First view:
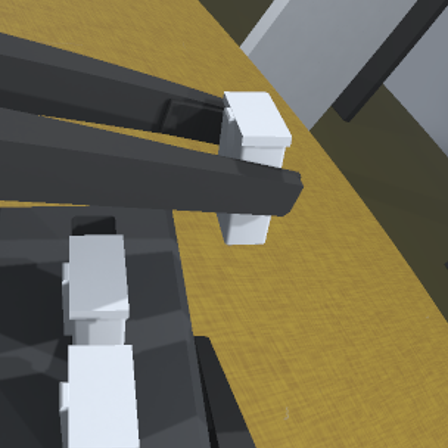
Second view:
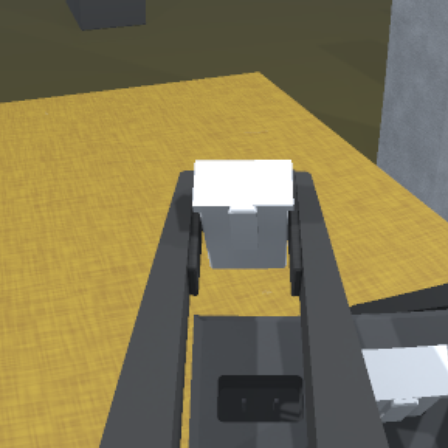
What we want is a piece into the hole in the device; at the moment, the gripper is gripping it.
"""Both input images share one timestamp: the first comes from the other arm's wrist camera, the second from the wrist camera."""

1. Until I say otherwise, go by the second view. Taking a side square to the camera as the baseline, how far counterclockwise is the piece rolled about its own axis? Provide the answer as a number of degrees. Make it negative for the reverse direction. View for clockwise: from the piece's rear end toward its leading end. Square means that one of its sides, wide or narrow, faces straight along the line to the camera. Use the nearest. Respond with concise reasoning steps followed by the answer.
Across its leading end, its midline runs from (210, 250) to (285, 249)
Square to the camera, that would run from (210, 252) to (285, 247)
So it's rolled about 4° clockwise
Answer: -4
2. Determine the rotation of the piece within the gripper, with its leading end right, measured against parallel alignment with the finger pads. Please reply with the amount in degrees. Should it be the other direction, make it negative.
2
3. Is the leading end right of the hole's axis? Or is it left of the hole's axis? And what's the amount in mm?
left, 3.6 mm
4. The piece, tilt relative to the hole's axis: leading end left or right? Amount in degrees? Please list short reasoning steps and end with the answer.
Leading end at (248, 250)
20 mm back along its center line: (244, 200)
If it were straight, that would be at (249, 199)
The difference has a component of 4.8 px left
At about 5.76 px/mm, that's 4.8 / 5.76 = 0.8 mm
Its rear end leans asin(0.8 / 20) = 2° that way, so its leading end points right
Answer: right, 2°
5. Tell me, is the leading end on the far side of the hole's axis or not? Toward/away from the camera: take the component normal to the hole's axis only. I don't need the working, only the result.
yes
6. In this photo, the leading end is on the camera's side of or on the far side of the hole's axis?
far side
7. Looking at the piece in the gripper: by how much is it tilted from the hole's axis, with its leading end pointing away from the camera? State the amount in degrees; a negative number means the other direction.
0
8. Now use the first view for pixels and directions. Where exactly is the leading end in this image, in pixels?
(237, 221)
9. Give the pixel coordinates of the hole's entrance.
(94, 241)
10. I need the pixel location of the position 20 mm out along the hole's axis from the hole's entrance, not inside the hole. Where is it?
(94, 162)
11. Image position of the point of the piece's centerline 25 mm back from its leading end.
(255, 117)
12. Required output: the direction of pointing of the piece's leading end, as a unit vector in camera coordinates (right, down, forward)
[0.00, 0.77, 0.63]
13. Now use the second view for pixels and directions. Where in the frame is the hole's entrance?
(260, 398)
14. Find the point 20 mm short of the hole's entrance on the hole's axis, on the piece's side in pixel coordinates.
(263, 370)
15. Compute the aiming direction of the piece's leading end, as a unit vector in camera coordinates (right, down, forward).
[0.02, 0.68, 0.73]
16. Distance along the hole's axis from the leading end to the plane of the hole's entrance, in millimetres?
2.8 mm
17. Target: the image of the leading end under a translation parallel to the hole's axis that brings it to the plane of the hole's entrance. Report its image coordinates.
(248, 256)
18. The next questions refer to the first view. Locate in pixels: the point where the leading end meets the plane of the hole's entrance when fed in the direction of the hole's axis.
(235, 231)
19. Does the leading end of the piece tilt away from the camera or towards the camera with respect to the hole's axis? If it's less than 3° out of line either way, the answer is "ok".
ok
